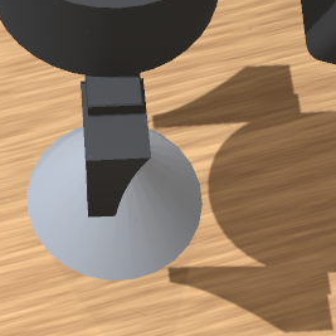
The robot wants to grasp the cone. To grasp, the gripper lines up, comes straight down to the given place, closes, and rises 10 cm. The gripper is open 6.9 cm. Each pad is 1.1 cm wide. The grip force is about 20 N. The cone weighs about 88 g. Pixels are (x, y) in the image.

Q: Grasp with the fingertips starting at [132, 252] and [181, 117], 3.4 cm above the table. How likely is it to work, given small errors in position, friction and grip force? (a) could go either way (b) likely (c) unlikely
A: c
